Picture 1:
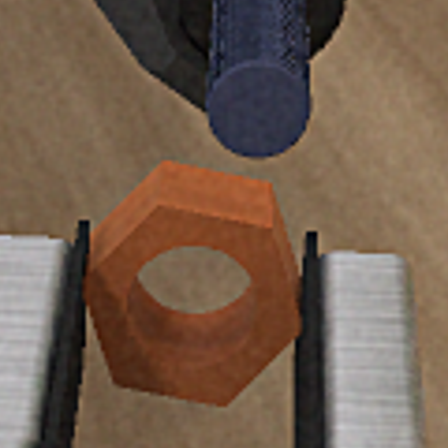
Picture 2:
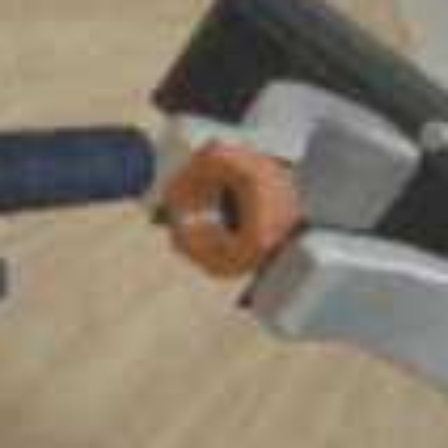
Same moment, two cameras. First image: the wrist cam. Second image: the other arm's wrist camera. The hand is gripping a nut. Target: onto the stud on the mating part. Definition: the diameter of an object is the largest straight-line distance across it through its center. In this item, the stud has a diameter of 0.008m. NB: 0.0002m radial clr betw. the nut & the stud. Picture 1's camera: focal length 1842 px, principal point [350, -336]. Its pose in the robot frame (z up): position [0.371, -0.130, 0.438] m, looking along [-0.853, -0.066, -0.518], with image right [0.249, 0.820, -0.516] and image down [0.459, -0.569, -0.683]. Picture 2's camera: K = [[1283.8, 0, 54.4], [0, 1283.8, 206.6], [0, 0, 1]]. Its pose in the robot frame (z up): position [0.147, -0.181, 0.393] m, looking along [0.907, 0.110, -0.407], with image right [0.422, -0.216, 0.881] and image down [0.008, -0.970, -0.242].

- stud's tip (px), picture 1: [258, 111]
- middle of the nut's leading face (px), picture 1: [196, 255]
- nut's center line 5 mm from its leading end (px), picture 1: [193, 293]
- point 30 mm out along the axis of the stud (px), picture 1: [255, 327]
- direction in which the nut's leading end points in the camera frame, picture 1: [-0.05, -0.17, 0.98]
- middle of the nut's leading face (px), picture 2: [210, 214]
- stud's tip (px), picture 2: [130, 162]
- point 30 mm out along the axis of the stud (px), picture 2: [301, 148]
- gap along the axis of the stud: 12.5 mm
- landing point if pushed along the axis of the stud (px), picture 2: [133, 224]
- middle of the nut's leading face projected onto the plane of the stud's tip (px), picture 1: [202, 172]
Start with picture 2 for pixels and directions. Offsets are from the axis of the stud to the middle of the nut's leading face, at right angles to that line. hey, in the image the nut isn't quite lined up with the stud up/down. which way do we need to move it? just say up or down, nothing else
up
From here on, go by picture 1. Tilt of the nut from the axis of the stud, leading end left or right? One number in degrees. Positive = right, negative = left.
0
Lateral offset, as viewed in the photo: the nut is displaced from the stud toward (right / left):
Left
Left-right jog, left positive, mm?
-3.9 mm
